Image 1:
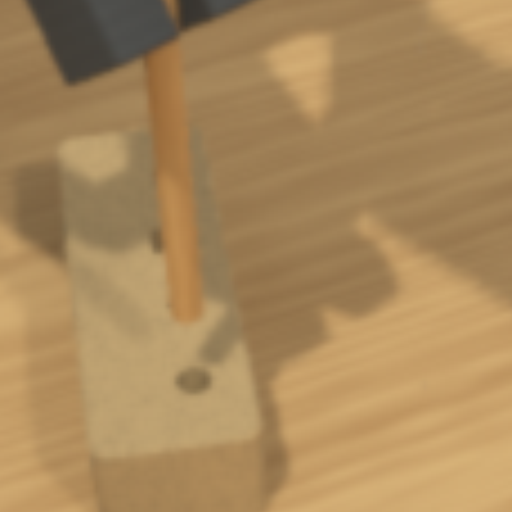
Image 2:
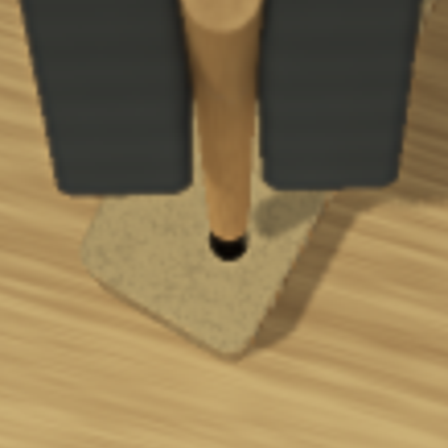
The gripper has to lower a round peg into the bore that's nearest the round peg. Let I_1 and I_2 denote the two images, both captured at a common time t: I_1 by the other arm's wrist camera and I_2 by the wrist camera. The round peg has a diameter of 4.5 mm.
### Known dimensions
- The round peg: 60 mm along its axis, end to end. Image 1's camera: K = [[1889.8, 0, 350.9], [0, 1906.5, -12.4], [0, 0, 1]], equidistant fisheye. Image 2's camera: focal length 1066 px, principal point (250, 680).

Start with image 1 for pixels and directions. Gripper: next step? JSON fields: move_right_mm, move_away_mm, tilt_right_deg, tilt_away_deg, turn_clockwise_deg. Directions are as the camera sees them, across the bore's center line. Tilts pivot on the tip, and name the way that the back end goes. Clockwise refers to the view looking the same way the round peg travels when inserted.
{"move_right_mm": -0.1, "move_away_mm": 0.1, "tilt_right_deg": 0, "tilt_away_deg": 0, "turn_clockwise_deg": 0}
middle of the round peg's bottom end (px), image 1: (187, 311)
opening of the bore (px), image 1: (194, 380)
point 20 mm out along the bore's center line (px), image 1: (182, 271)
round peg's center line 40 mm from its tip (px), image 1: (163, 64)
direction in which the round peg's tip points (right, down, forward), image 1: [0.02, 0.83, 0.55]
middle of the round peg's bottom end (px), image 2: (228, 218)
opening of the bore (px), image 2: (229, 239)
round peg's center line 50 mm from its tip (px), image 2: (223, 54)
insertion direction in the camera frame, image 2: [-0.01, -0.21, 0.98]
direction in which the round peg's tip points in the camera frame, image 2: [-0.01, -0.21, 0.98]
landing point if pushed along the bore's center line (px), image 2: (229, 240)
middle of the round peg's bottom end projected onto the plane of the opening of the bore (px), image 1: (194, 380)
